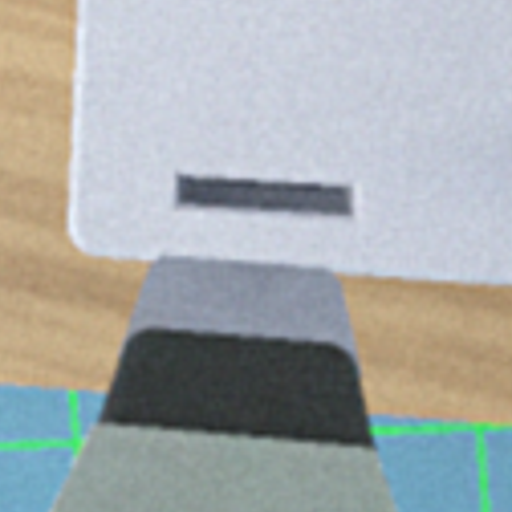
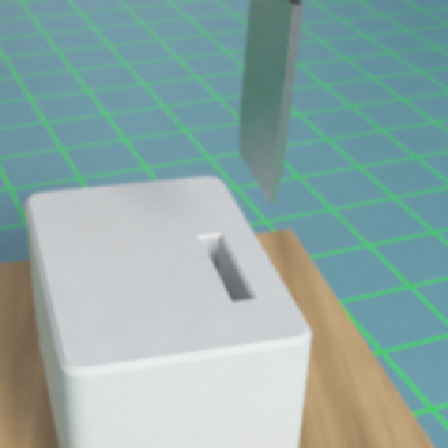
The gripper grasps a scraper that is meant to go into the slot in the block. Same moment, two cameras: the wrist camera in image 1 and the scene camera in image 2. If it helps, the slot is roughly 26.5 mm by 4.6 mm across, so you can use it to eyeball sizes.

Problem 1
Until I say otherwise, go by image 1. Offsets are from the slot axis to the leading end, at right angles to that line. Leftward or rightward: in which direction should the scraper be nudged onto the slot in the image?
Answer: Rightward
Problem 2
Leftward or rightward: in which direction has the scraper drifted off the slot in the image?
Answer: Leftward
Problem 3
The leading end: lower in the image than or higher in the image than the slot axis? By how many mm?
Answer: Lower, 5 mm
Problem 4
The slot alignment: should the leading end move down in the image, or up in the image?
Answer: Up
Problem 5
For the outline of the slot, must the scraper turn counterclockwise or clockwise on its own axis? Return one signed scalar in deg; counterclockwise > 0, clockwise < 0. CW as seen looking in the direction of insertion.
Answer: 0
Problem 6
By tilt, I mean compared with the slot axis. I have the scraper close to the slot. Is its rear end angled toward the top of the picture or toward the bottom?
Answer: Bottom
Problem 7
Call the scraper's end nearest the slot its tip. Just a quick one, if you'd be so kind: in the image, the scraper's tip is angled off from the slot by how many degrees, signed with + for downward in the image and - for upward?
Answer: -2°
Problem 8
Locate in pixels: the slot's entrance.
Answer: [266, 196]
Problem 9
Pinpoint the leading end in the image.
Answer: [244, 264]
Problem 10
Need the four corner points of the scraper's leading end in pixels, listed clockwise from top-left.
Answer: [162, 254], [329, 267], [329, 274], [161, 261]
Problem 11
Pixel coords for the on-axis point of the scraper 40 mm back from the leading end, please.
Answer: [238, 377]
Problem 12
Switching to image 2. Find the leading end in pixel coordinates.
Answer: [256, 177]
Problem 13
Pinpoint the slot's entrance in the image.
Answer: [225, 265]
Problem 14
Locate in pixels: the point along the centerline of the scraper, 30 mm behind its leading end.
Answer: [271, 34]
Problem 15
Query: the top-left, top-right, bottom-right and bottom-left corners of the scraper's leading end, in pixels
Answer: [239, 154], [244, 154], [275, 203], [270, 203]
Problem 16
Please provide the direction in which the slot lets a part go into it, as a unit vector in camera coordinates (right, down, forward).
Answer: [-0.03, 0.80, 0.60]
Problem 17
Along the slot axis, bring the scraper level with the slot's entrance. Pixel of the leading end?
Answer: [250, 269]
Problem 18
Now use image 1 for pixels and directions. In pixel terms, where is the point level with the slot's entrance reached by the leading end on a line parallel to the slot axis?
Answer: [246, 228]
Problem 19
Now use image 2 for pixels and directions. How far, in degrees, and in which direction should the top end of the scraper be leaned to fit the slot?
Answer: 2° to the left
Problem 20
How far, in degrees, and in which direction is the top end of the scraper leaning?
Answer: 2° to the right
